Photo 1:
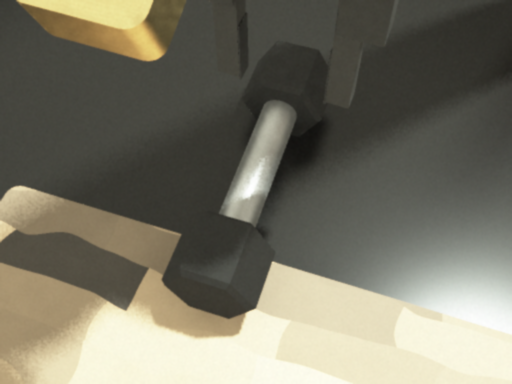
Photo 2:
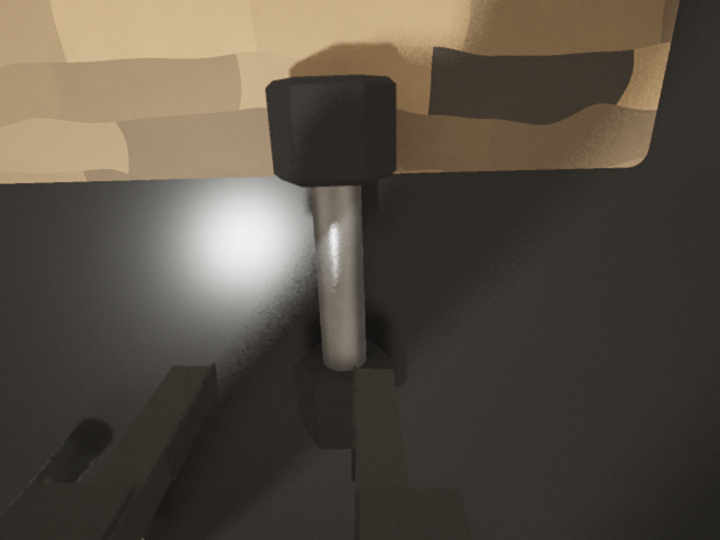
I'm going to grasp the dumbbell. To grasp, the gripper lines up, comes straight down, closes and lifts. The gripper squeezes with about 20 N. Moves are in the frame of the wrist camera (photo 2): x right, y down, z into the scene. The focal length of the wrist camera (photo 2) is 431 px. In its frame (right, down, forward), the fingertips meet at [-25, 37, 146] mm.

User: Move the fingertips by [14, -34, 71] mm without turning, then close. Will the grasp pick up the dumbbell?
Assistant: No.

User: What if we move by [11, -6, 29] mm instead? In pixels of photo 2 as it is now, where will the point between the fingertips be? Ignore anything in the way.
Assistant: [325, 344]

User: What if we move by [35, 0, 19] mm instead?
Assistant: [385, 365]

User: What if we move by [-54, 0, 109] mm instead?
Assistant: [225, 331]

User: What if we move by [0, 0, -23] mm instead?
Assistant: [271, 398]

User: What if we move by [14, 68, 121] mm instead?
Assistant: [341, 439]

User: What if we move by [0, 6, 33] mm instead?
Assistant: [299, 373]

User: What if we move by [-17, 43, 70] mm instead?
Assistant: [276, 428]
